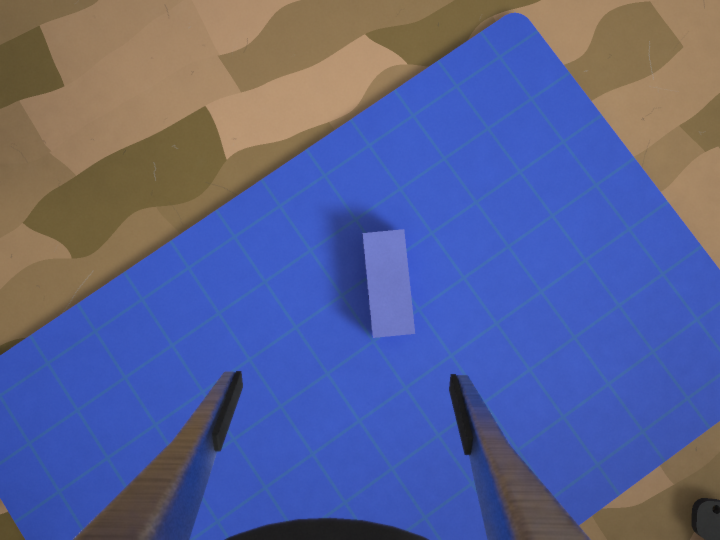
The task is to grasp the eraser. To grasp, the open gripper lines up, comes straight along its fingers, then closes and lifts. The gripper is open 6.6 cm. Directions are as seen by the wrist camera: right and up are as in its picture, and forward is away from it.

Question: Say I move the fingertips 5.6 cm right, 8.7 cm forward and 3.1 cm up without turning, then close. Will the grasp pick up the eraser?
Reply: No

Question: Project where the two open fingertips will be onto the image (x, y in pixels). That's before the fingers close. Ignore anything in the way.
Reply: (398, 276) and (531, 278)

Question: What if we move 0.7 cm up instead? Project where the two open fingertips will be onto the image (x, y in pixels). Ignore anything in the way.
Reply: (242, 357) and (449, 360)
